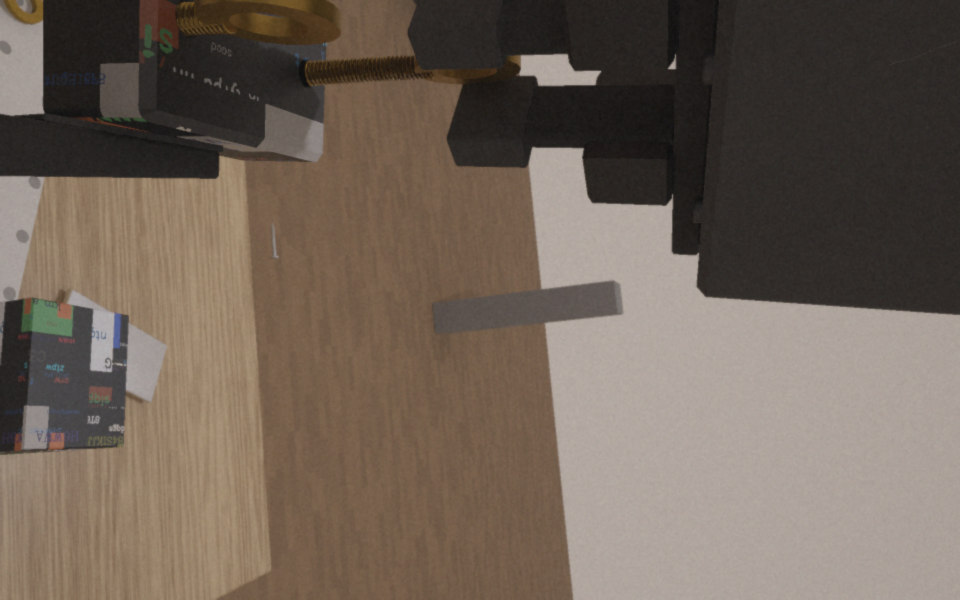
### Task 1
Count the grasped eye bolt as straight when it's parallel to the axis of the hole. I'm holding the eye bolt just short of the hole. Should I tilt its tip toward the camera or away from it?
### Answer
Away from the camera.
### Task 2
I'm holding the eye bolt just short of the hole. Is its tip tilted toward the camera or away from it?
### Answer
Toward the camera.
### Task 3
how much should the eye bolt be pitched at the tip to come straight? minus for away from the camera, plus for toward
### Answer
-10°
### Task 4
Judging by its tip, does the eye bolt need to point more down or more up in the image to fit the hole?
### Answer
up
